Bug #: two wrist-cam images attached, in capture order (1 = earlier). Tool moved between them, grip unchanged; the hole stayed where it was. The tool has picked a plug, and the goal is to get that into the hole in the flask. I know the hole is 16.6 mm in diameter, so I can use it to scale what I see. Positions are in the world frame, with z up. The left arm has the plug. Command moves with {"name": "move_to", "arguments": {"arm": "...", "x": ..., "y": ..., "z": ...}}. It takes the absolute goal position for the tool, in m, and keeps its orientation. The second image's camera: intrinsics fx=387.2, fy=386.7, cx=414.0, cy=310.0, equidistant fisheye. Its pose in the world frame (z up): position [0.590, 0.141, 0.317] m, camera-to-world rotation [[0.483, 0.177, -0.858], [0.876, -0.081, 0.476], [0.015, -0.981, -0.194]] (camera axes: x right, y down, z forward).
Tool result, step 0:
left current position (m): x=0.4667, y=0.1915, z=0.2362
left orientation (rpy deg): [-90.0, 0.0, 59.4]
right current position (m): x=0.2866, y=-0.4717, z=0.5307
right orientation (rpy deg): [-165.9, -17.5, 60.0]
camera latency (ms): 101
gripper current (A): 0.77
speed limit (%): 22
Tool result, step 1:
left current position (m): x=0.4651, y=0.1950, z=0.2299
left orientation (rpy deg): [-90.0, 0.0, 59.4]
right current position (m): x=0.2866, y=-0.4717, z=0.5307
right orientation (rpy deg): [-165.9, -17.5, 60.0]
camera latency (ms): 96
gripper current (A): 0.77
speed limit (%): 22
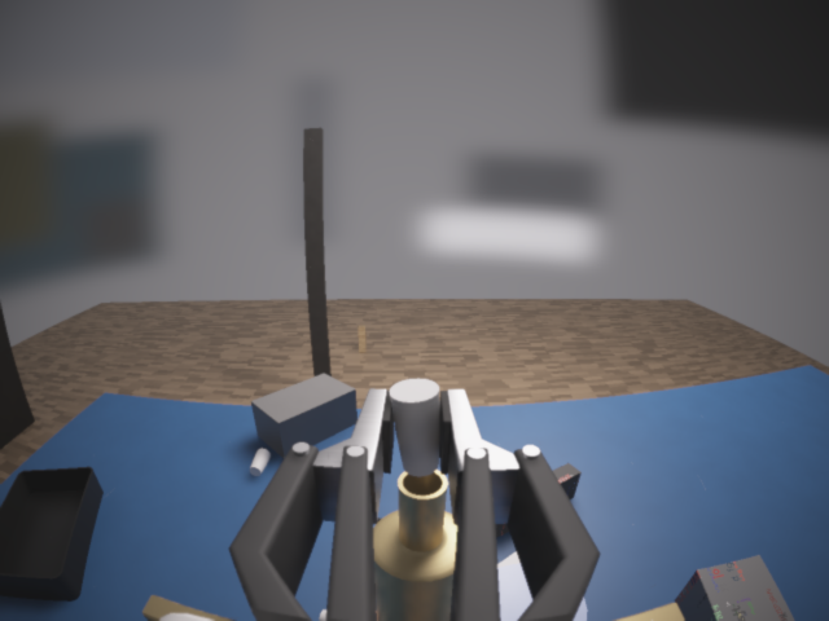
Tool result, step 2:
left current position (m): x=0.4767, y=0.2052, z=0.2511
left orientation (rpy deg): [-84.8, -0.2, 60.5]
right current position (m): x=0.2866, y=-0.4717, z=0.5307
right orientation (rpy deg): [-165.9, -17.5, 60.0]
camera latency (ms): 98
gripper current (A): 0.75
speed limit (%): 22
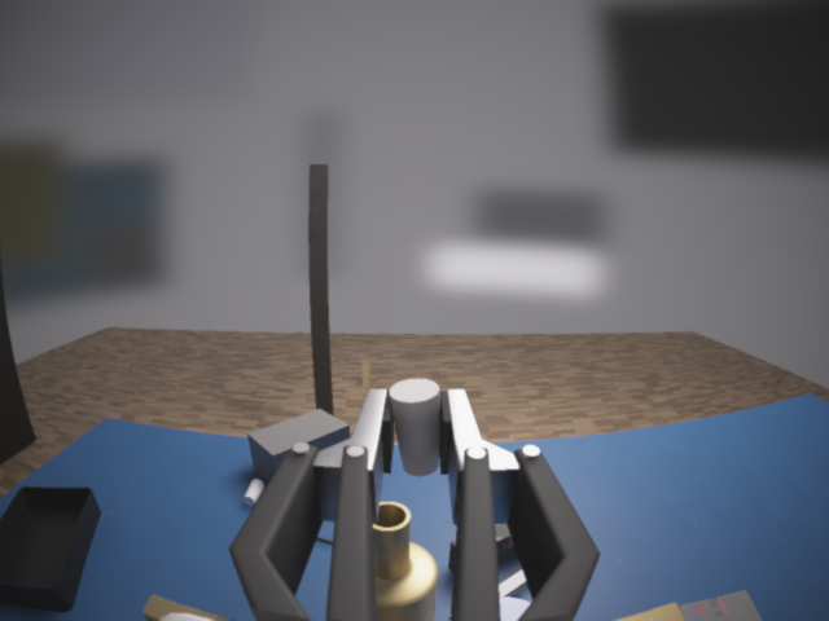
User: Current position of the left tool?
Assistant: x=0.4767, y=0.2052, z=0.2511
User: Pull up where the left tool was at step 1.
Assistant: x=0.4651, y=0.1950, z=0.2299
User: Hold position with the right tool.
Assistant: {"name": "move_to", "arguments": {"arm": "right", "x": 0.2866, "y": -0.4717, "z": 0.5307}}
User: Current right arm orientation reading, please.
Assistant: [-165.9, -17.5, 60.0]
